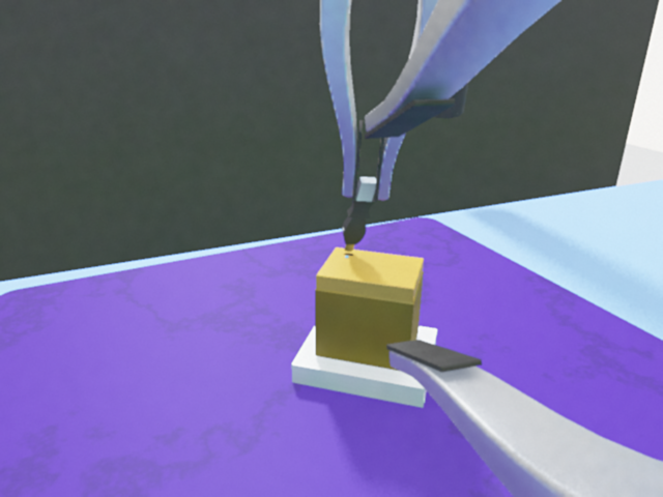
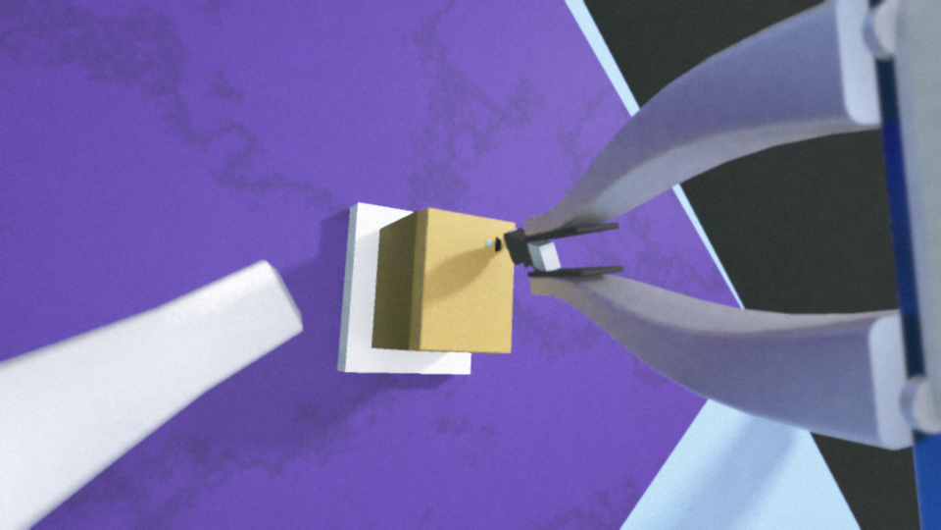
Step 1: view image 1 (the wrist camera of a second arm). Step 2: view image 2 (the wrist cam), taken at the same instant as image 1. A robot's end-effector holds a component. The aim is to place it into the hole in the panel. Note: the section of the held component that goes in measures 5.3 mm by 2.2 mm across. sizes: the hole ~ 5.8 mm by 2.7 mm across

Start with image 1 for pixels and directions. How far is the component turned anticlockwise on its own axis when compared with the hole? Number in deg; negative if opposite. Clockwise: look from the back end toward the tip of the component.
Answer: +26

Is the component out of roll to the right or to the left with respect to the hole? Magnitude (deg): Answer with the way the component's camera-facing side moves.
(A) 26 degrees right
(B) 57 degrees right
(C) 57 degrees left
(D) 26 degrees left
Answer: A

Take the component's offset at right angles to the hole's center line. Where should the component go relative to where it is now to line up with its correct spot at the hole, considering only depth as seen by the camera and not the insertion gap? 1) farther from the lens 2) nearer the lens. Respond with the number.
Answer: 2

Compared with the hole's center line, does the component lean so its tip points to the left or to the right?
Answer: Left

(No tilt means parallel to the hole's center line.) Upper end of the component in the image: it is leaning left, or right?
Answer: right

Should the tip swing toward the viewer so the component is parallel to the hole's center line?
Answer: Yes
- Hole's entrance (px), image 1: x=348, y=254
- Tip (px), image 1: x=348, y=250
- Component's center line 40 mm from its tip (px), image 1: x=364, y=194
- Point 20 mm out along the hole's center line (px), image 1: x=349, y=220
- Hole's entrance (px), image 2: x=498, y=244
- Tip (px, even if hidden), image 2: x=506, y=242
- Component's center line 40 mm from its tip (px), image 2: x=540, y=253
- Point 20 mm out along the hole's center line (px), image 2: x=528, y=236
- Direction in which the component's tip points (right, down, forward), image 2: [-0.22, -0.13, 0.97]
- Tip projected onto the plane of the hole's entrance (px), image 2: x=504, y=242
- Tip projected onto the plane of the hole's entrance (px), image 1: x=348, y=252

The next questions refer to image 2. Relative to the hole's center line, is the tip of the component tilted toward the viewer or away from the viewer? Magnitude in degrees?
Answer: Away, 20 degrees

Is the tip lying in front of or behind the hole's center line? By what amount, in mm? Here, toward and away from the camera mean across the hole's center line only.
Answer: Behind, 3.1 mm

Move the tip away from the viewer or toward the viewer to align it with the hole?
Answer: Toward
